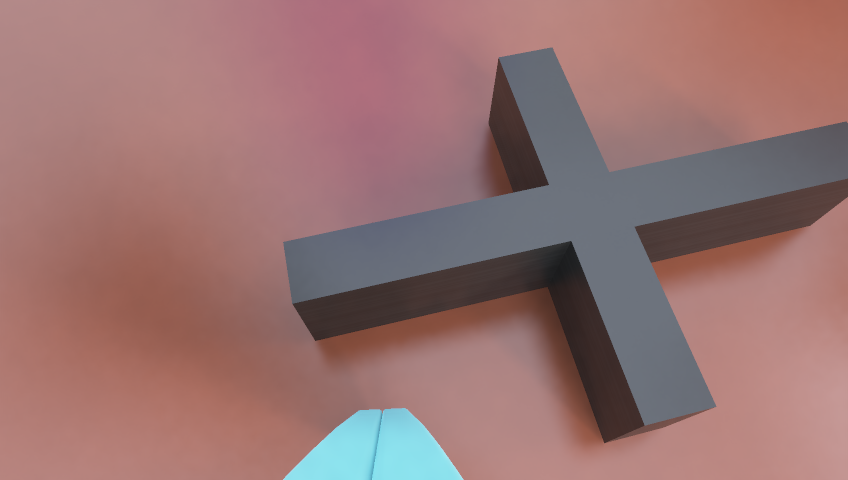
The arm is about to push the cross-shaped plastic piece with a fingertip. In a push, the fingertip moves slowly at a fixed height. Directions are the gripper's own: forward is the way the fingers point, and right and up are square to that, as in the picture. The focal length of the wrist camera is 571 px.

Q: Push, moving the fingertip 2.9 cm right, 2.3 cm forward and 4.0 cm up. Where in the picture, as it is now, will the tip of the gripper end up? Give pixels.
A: (482, 264)

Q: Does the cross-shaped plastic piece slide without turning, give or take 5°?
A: No.

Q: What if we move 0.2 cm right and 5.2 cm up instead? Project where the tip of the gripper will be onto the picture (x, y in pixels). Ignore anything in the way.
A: (383, 230)

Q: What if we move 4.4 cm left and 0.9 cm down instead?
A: (212, 476)
